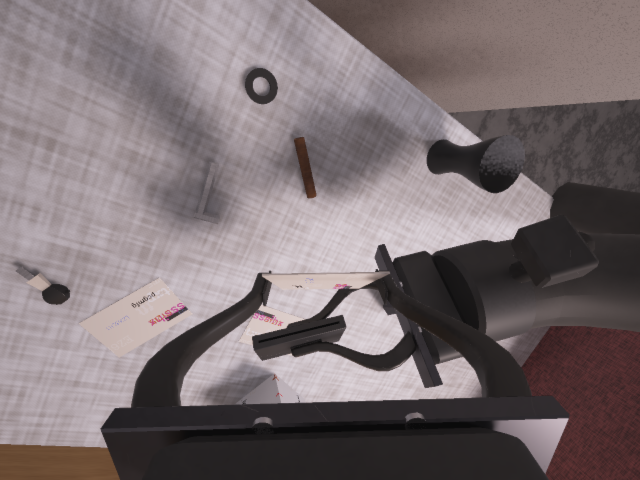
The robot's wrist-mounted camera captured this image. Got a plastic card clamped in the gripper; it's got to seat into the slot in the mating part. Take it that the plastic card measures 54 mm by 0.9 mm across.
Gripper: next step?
Swing the plastic card's rear end 17° further from the camera, pivoting on its leading end. Turn it 12° anticlockwise, as seen from its rear end. Move the plastic card 11.3 mm to the left and 30.8 mm nearer to the camera. Then push it straight in.
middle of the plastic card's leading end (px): (321, 288)
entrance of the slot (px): (300, 331)
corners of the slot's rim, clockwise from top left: (259, 340), (338, 321), (338, 323), (260, 342)
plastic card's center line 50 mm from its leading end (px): (323, 281)
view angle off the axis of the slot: 13°
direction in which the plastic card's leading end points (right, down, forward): [-0.02, 0.24, 0.97]
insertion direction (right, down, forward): [-0.06, 0.51, 0.86]
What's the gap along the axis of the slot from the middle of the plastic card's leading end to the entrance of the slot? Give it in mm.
Unclear from nearly end-on: about 0 to 10 mm. A look from the side would settle it.
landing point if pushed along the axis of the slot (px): (320, 289)
